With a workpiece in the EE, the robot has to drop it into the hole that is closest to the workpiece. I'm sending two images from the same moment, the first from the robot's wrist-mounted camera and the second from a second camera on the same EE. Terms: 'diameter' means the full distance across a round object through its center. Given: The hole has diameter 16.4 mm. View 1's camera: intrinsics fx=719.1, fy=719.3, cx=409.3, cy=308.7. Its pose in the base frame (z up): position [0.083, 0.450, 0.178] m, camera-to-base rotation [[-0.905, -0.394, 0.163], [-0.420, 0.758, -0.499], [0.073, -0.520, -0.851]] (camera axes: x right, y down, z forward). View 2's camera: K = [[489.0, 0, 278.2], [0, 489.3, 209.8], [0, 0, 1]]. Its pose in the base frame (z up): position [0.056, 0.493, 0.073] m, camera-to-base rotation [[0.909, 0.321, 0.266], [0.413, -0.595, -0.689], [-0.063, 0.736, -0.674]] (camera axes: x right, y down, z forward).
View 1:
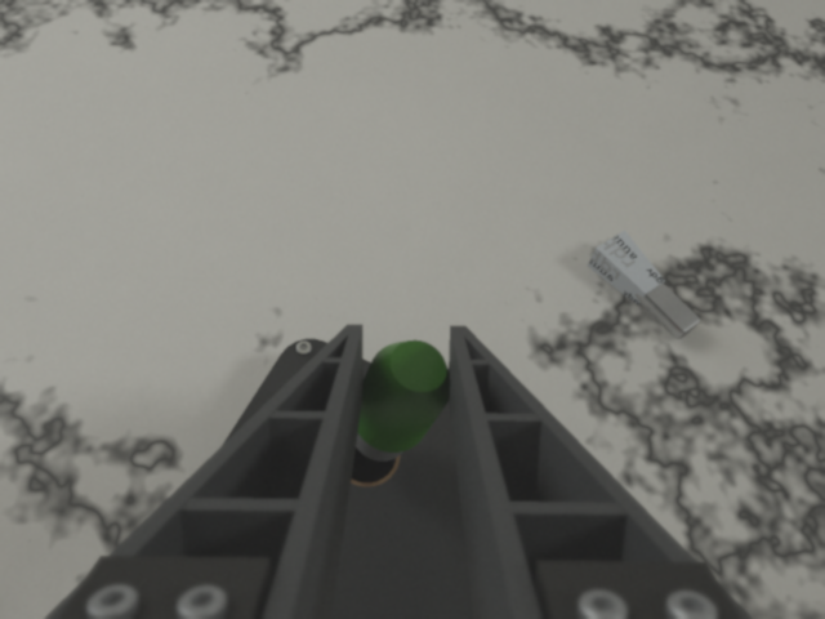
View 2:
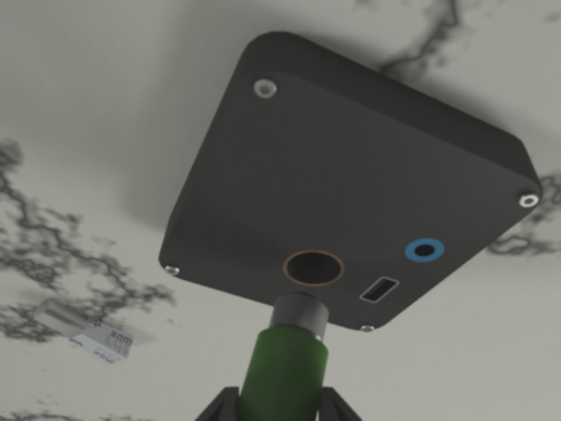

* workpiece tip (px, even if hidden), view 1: (378, 436)
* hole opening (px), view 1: (367, 454)
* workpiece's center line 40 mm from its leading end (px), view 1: (417, 368)
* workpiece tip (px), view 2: (303, 302)
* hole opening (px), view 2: (313, 268)
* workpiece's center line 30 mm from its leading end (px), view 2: (278, 404)
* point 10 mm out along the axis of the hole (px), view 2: (313, 297)
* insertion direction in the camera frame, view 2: [0.06, -0.74, 0.67]
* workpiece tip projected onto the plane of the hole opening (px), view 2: (304, 270)
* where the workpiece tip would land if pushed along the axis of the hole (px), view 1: (377, 450)
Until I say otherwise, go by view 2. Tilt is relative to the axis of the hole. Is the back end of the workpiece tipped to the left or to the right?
left
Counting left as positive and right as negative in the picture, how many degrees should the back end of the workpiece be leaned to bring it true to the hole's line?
-10°
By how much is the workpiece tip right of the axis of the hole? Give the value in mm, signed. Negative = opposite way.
-2.8
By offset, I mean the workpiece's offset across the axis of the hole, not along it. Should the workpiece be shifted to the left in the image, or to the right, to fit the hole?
It should be shifted to the right.
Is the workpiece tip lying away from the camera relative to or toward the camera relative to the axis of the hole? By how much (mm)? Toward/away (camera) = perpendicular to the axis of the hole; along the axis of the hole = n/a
away, 1.1 mm
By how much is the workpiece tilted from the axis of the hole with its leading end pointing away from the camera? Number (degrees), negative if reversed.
-1
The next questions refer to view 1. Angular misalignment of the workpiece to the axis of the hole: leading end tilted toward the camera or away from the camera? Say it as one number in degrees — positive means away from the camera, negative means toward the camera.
-2
